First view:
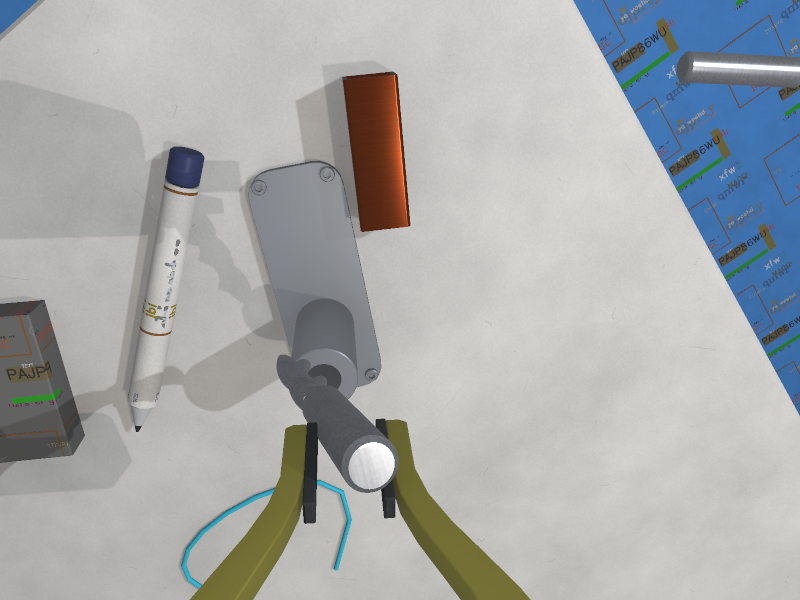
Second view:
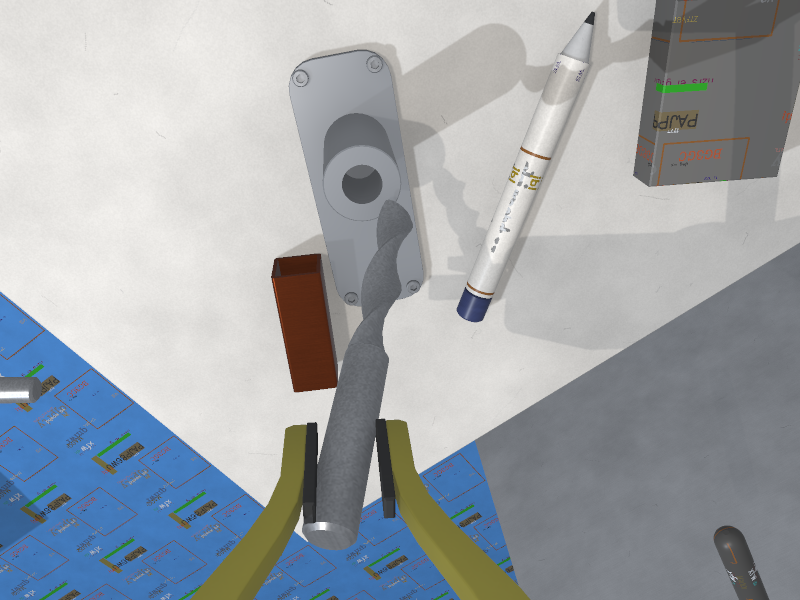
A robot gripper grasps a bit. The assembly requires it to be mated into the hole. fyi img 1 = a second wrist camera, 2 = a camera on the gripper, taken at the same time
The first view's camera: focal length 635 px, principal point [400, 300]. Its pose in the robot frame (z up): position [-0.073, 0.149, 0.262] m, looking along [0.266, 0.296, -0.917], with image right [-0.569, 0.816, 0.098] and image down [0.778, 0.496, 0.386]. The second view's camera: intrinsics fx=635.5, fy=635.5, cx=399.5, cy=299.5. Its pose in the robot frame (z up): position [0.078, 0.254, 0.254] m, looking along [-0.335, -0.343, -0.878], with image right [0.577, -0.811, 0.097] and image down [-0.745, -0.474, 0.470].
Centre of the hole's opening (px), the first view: [323, 379]
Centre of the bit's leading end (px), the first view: [290, 365]
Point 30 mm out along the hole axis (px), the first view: [322, 425]
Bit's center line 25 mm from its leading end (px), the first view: [301, 379]
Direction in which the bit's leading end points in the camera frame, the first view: [-0.31, -0.08, 0.95]
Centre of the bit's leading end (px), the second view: [397, 211]
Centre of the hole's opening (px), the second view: [362, 184]
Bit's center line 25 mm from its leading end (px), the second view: [387, 262]
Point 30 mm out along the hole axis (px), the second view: [366, 217]
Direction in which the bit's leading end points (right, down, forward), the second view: [0.13, -0.71, 0.70]
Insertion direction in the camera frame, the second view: [-0.10, -0.47, 0.88]
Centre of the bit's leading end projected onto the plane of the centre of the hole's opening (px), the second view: [397, 208]
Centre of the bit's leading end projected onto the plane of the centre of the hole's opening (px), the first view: [291, 361]
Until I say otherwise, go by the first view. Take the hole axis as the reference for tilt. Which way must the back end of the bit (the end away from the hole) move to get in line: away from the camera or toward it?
Away from the camera
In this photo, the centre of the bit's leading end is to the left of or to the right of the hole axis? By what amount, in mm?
12.4 mm left
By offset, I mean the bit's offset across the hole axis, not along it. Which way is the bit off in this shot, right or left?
It's off to the left.
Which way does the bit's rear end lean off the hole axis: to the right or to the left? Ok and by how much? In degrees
10.3 deg right
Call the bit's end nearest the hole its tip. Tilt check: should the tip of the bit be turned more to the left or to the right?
right
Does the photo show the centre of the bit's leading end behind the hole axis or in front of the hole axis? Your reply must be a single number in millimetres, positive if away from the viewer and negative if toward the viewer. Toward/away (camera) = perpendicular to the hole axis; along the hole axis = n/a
-6.9
